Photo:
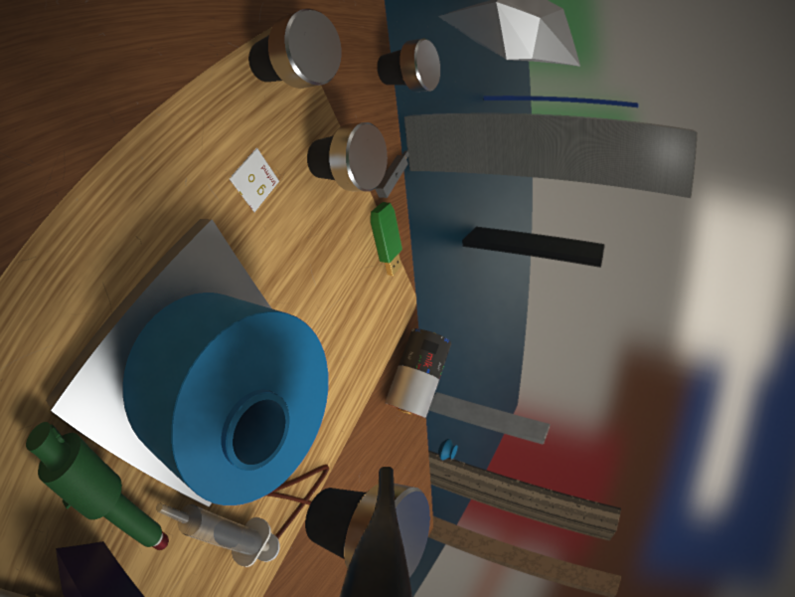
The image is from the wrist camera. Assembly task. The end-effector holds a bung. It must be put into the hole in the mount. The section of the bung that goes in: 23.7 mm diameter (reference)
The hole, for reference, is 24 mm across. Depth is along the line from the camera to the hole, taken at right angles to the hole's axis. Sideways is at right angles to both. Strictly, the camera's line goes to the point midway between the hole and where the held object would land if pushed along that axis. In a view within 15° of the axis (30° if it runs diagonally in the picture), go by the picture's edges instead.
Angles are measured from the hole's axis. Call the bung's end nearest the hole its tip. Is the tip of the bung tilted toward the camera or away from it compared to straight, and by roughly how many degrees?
Away from the camera, 7.9°
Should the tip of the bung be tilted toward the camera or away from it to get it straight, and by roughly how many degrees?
Toward the camera, 7.9°
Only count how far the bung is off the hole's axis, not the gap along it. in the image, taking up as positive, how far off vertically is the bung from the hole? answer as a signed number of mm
-14 mm
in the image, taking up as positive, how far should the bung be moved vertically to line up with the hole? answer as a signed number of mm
+14 mm
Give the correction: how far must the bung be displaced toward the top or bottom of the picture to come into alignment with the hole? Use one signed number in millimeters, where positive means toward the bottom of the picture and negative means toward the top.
-14 mm
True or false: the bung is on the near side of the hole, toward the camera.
False
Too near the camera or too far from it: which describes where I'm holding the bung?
Too far from it.
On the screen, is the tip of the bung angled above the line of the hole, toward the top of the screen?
No
